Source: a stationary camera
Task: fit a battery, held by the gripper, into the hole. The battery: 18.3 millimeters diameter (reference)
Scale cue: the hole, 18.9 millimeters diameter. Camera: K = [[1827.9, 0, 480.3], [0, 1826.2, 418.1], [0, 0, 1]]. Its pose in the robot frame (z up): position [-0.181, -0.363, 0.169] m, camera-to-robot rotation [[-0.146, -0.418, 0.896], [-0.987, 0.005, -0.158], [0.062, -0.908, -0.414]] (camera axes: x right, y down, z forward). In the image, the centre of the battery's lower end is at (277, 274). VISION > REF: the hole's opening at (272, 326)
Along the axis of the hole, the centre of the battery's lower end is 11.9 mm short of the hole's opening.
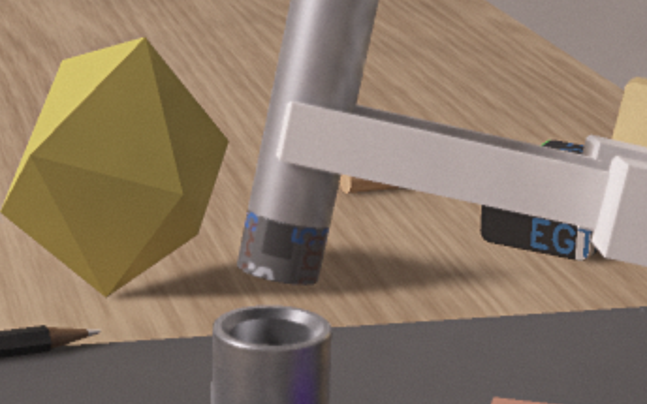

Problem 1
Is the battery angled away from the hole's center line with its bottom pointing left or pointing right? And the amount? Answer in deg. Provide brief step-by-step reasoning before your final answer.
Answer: Bottom at (277, 274)
50 mm back along its center line: (324, 50)
If it were straight, that would be at (280, 49)
The difference has a component of 43.9 px right
At about 4.75 px/mm, that's 43.9 / 4.75 = 9.2 mm
Its top leans asin(9.2 / 50) = 11° that way, so its bottom points left
So: Left, 11°

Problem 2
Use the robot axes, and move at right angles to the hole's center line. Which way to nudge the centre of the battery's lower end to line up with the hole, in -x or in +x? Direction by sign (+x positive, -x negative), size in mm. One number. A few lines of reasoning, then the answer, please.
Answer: Move right ≈ -0.9 mm, along [-0.05, -1.00, 0.00]
Move away from the camera ≈ -1.3 mm, along [1.00, -0.05, 0.00]
x: -0.9 × -0.05 + -1.3 × 1.0 = -1.3 mm
So: -1.3

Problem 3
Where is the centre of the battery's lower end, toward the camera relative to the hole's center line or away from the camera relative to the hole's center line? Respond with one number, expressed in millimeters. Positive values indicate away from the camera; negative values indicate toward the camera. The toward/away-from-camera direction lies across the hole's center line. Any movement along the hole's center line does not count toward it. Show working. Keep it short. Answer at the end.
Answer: Bottom at (277, 274), hole at (272, 326)
Gap along the axis ≈ 11.9 mm
Pushed straight in, it lands at (276, 323)
Its miss has a component of 2.2 px away from the camera
Scale that way ≈ 1.66 px/mm
Offset = 2.2 / 1.66 = 1.3 mm
So: 1.3

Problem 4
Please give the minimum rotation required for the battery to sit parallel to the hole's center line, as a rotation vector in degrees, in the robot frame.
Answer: [-11, -8, 0]

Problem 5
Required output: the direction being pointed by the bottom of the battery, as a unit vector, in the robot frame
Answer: [-0.13, 0.19, -0.97]

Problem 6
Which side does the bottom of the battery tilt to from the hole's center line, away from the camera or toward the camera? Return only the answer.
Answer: Toward

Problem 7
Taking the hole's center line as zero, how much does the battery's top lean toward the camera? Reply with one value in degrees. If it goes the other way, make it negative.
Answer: -8

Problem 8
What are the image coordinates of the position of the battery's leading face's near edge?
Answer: (278, 283)

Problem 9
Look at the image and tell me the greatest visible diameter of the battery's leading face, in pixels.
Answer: 83 px

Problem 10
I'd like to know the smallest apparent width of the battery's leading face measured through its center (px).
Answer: 17 px

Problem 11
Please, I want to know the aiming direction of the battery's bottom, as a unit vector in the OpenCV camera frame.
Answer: [-0.23, 0.94, 0.25]
